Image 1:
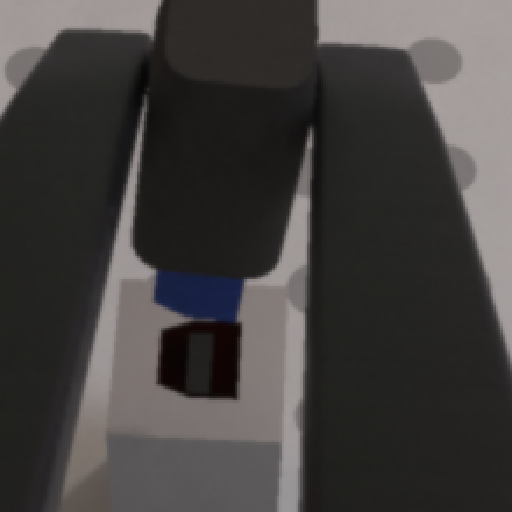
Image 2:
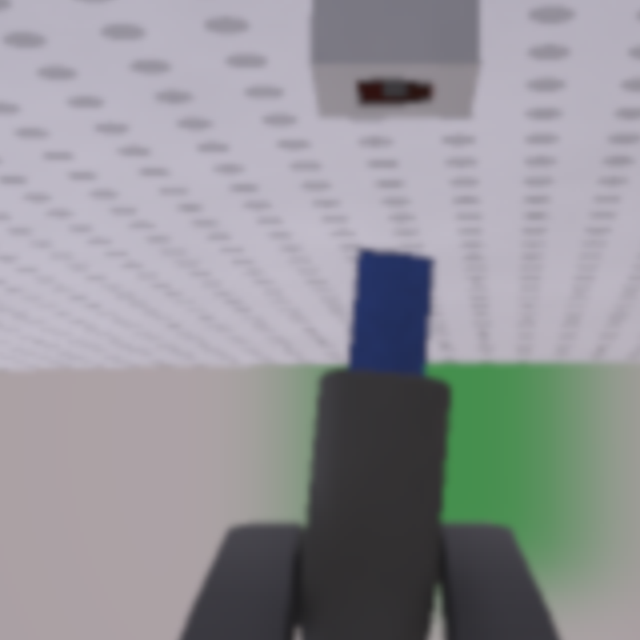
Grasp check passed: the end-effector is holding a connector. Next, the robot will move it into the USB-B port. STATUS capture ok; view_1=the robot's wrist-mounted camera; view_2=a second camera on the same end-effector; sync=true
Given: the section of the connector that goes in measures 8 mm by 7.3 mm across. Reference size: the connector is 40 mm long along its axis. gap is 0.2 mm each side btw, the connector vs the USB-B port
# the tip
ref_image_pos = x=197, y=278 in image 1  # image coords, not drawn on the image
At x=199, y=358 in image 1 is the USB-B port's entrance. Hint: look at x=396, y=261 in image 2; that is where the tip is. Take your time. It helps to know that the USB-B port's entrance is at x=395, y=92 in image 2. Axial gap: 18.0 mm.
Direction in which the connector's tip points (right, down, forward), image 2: [0.08, -0.99, 0.14]
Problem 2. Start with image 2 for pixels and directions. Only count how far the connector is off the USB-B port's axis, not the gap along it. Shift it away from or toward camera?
Away
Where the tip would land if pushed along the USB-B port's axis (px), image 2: x=395, y=84
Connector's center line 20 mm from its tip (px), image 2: x=378, y=468
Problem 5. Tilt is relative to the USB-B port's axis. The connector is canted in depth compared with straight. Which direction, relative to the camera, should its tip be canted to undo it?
Toward the camera
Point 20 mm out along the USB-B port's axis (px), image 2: x=395, y=287
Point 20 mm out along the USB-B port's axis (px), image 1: x=199, y=240
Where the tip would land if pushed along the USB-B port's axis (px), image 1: x=197, y=383
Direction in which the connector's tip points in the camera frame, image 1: [-0.11, 0.55, 0.83]
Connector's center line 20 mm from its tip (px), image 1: x=217, y=159
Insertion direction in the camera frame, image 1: [-0.03, 0.62, 0.79]
